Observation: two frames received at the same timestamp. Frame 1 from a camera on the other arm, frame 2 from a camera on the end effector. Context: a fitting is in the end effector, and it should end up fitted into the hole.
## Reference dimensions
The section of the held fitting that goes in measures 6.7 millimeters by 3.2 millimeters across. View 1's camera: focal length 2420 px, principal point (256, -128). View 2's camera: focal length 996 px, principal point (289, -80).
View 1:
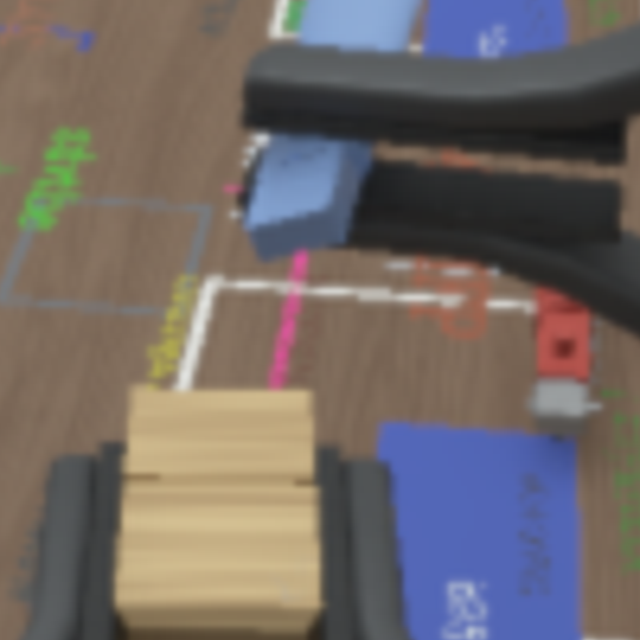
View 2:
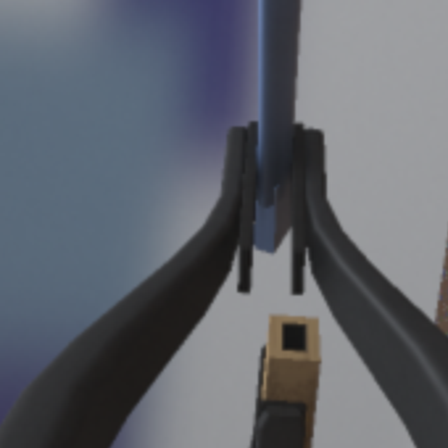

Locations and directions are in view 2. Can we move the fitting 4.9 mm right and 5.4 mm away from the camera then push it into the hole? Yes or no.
No. Swing the fitting's tail end 3 deg right and 10 deg away from the camera, pivoting on its leading end. Turn it 22 deg counterclockwise, as seen from its tail end. Then make that move, and guide it straight in.
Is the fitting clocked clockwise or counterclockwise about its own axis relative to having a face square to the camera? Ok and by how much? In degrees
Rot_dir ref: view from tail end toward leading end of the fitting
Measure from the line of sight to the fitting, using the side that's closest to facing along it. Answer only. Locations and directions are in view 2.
Clockwise, 22 deg
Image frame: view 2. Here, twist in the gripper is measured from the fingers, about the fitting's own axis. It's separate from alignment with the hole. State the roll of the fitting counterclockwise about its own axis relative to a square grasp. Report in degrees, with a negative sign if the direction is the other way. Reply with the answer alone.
-22
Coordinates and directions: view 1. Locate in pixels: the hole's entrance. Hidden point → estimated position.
(220, 444)
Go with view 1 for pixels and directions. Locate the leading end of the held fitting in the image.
(293, 235)
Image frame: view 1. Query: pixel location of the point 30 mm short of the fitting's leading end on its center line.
(348, 55)
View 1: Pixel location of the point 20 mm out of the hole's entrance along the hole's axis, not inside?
(222, 295)
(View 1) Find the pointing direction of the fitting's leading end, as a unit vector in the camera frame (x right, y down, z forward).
[-0.17, 0.37, -0.91]
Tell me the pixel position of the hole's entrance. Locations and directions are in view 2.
(294, 336)
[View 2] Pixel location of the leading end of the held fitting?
(272, 239)
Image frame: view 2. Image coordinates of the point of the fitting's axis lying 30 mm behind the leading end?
(278, 67)
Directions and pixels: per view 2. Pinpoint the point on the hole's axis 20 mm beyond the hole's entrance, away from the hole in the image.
(305, 223)
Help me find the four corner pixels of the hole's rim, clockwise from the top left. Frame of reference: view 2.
(283, 322), (305, 324), (306, 351), (282, 349)
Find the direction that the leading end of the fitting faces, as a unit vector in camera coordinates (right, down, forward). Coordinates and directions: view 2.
[-0.03, 0.93, 0.36]
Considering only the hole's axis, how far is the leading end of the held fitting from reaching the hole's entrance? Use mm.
19.7 mm
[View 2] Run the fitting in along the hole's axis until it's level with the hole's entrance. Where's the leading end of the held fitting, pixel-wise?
(261, 353)
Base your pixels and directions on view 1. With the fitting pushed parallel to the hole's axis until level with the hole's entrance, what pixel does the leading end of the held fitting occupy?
(299, 376)
